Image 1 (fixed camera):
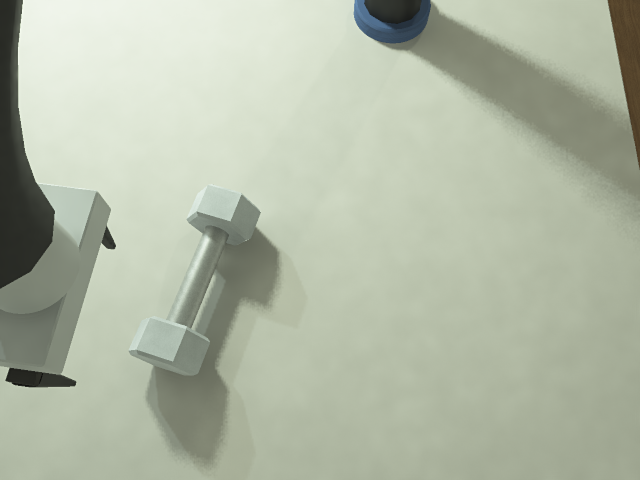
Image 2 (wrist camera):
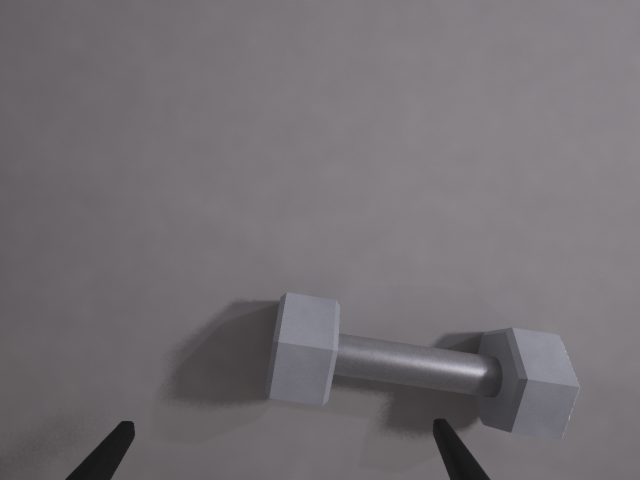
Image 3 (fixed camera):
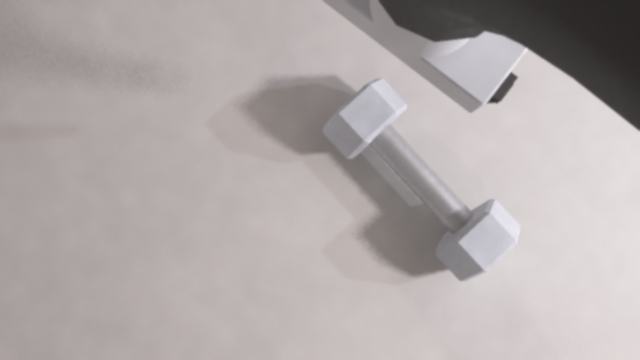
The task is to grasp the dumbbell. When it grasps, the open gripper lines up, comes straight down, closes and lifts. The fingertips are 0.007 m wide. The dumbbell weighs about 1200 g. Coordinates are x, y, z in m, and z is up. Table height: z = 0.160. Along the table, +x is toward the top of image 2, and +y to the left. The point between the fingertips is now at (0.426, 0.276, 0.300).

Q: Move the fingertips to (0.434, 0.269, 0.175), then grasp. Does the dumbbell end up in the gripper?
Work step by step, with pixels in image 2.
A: Open fingertips: (228, 282) and (390, 281)
Their height above the table: 0.015 m
Way in: clear.
The fingers overlap it by 0.017 m from their tips.
They only catch its edge, so the first finger pushes it aside.
Answer: No
